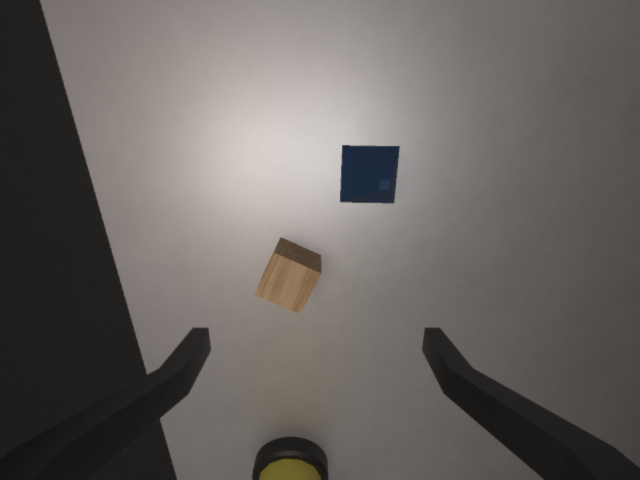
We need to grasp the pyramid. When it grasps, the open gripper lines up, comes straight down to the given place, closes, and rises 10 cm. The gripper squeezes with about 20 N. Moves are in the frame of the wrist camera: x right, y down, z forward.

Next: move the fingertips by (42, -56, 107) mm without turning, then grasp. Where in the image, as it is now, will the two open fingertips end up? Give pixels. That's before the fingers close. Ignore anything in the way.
(319, 216) and (429, 216)

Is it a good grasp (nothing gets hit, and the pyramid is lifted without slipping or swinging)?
No
